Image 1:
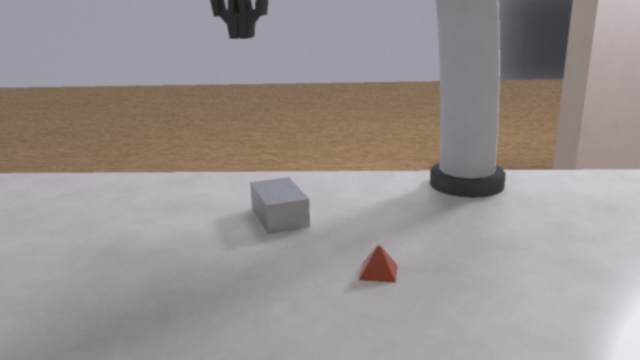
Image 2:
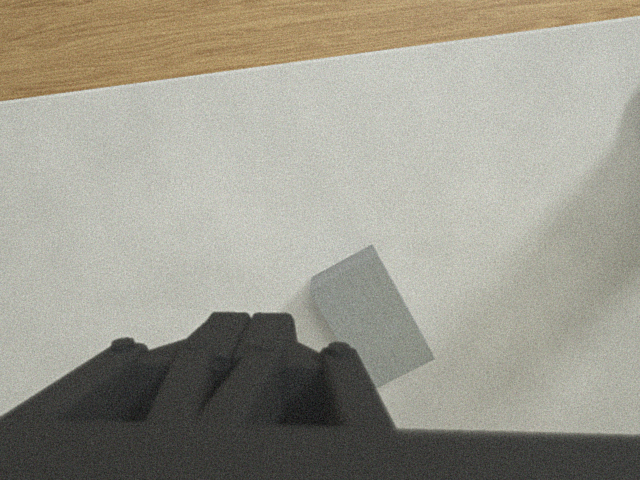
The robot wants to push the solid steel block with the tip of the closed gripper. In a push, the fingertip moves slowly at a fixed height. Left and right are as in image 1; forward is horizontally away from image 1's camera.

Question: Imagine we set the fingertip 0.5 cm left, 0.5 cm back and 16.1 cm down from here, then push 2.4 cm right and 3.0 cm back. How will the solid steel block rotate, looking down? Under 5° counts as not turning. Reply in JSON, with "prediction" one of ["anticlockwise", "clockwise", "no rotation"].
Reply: {"prediction": "no rotation"}
